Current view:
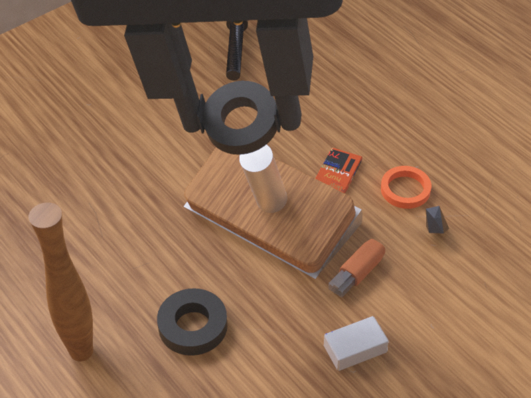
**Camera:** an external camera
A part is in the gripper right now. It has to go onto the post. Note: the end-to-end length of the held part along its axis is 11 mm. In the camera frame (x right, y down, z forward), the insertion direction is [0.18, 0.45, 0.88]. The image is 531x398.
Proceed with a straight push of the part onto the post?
Yes. It's lined up and straight, so guide it straight on.
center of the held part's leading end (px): (242, 122)
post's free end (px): (255, 156)
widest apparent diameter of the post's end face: 34 px
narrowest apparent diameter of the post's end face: 29 px
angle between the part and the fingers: 9 degrees
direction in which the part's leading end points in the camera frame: [0.17, 0.44, 0.88]
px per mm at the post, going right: 1.5
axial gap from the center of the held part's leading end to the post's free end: 44.8 mm
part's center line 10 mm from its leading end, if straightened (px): (239, 113)
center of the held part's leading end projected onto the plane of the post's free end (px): (255, 157)
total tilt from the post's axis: 0 degrees
